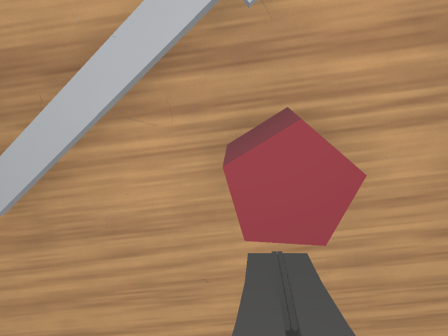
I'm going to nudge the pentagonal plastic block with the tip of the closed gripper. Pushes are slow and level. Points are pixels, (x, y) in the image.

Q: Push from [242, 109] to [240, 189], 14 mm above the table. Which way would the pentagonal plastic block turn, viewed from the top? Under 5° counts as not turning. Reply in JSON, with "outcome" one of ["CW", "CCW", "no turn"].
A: {"outcome": "CCW"}

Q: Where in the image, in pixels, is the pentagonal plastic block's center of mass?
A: [285, 177]

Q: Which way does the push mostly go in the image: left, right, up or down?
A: down
